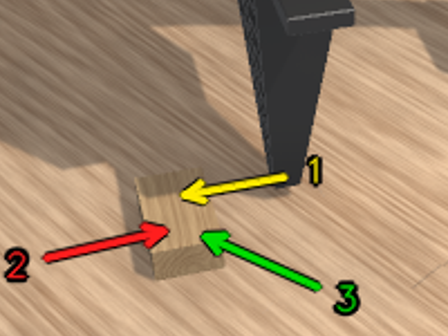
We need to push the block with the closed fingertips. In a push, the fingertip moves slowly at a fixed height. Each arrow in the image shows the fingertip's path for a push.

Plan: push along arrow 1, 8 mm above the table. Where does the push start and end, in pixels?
From (284, 177) to (185, 195)

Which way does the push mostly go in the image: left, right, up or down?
left

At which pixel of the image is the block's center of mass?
(179, 222)

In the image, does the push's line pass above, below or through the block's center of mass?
Above it

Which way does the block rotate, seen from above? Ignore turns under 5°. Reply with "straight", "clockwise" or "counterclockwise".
counterclockwise
